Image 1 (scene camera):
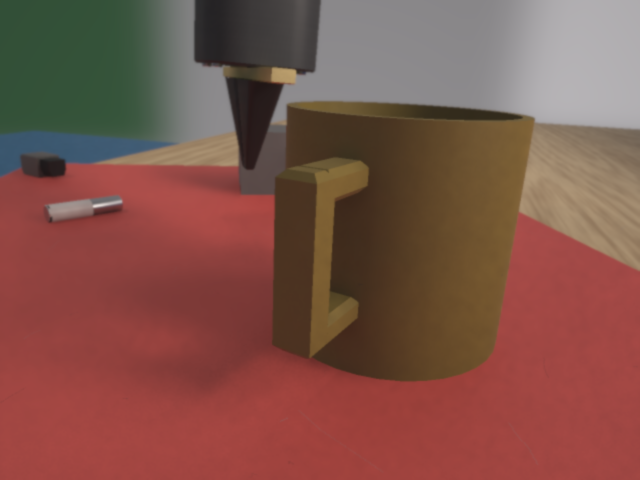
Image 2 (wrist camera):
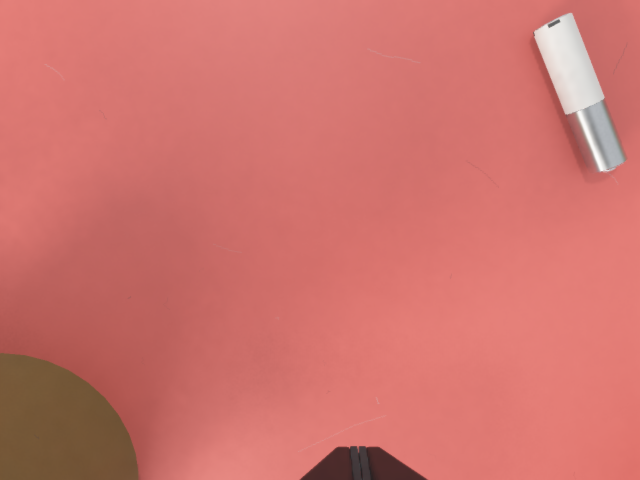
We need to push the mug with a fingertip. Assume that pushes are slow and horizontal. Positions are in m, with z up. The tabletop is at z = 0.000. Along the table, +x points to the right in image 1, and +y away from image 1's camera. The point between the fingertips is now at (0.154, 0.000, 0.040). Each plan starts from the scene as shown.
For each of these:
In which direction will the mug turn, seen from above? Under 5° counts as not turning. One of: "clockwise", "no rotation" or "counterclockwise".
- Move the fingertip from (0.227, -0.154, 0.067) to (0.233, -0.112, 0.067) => counterclockwise
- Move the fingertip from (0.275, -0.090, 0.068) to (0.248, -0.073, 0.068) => counterclockwise
